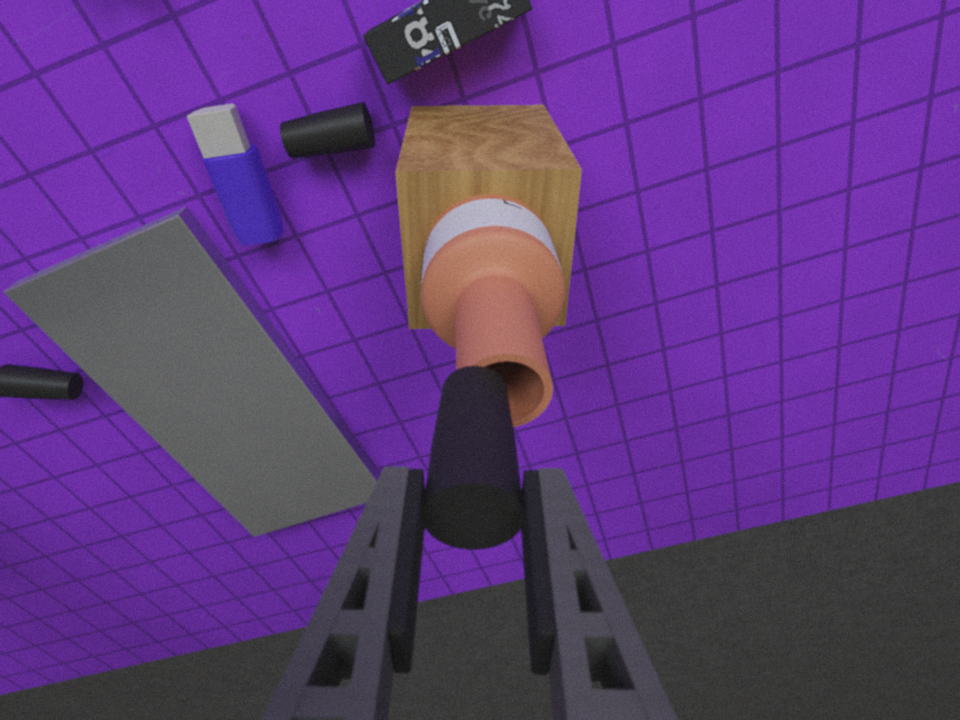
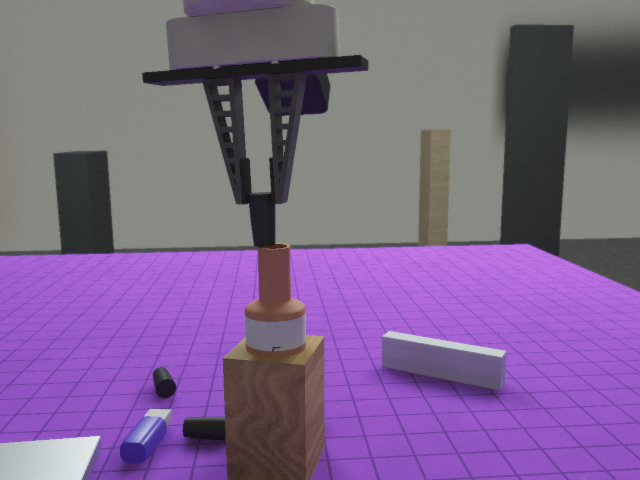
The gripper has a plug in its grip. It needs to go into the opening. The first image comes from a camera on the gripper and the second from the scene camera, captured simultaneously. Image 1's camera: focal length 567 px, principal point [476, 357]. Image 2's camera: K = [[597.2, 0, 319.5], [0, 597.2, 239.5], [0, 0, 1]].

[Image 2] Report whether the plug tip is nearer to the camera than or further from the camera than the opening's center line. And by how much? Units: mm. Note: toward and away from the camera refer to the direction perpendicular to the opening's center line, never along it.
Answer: 2.7 mm further
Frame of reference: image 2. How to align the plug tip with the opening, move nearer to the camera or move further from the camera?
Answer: nearer
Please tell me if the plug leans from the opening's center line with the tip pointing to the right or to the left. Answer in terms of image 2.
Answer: right
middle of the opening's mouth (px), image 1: [504, 392]
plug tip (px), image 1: [474, 391]
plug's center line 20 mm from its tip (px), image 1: [473, 466]
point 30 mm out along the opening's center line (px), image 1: [519, 514]
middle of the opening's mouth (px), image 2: [273, 246]
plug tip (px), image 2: [264, 244]
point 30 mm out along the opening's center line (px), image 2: [272, 195]
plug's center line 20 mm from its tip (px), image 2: [262, 211]
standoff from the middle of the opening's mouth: 0.4 mm
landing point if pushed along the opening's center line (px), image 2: [264, 245]
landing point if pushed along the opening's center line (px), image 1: [474, 390]
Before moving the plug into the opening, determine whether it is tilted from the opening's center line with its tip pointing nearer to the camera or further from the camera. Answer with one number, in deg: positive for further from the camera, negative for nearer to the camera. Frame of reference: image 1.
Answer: 0
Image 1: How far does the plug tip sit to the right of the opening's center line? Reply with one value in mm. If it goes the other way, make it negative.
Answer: -6.0
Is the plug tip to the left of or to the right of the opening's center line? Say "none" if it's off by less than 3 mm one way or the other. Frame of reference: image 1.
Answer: left
